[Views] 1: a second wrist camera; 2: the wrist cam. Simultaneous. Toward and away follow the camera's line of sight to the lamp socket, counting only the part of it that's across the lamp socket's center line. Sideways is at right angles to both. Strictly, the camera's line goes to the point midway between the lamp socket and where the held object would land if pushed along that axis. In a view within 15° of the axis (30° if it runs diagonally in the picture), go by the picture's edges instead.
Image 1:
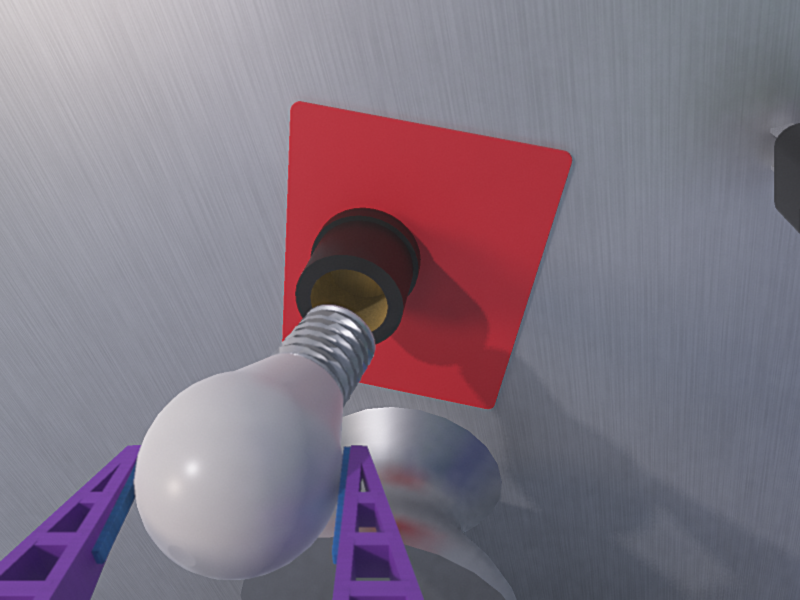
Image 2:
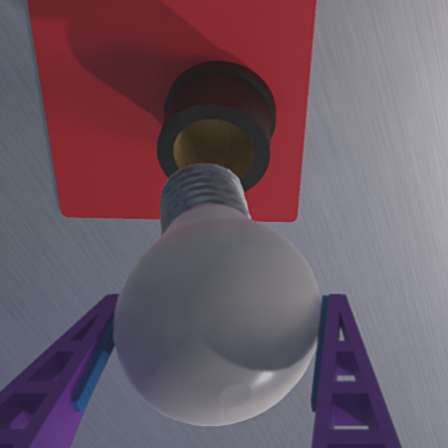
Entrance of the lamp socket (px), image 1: (348, 303)
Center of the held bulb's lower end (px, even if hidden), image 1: (339, 336)
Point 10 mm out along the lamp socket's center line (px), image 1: (342, 319)
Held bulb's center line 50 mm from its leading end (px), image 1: (256, 452)
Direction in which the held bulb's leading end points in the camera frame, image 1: [0.34, -0.53, 0.78]
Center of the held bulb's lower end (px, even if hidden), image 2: (201, 195)
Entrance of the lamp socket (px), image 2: (214, 153)
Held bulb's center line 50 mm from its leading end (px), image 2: (219, 300)
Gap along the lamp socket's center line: 22.4 mm
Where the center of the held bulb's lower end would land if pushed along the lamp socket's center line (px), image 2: (208, 159)
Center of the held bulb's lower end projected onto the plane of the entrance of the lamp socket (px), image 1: (354, 298)
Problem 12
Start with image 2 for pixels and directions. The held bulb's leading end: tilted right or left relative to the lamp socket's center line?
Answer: Left
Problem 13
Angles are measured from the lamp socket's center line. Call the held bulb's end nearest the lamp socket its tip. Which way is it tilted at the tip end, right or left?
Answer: left
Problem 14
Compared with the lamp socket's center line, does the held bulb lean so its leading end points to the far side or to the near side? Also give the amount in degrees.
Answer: Far side, 5°
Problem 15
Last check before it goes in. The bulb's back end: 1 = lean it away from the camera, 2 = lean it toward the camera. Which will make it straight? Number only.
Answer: 1
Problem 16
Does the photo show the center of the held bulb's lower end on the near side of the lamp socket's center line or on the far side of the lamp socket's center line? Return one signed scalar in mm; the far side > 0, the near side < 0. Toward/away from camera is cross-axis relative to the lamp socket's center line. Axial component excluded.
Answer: 2.7
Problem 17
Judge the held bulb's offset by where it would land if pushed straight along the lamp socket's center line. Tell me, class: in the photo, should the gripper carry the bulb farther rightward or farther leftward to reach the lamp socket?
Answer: It should carry it farther rightward.
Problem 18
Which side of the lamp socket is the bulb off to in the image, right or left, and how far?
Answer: Left, 1.5 mm
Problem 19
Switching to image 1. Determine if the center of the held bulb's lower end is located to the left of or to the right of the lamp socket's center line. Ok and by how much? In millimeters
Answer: Right, 1.3 mm
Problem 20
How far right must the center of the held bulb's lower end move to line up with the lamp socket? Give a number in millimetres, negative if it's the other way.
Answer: -1.3
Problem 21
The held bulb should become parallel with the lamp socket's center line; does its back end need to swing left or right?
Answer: Right
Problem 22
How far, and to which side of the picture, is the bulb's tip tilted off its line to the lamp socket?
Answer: 10° to the right
